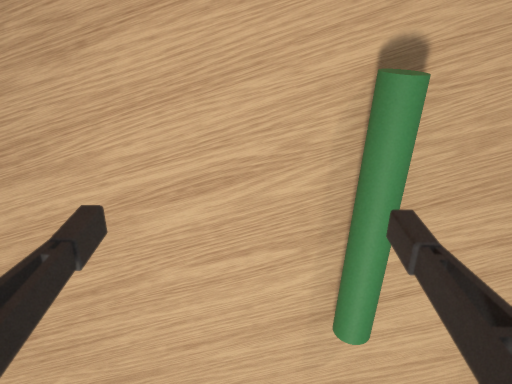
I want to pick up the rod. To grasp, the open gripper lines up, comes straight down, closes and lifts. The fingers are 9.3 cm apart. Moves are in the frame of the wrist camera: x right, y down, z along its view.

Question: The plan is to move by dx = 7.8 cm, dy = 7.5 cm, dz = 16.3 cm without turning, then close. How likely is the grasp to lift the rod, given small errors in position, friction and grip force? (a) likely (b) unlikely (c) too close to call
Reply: a

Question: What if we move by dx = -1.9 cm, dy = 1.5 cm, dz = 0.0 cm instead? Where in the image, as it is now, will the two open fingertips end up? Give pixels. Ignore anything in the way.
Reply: (48, 264) and (330, 268)

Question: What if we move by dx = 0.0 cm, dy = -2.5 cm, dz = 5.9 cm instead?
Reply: (153, 159) and (346, 162)
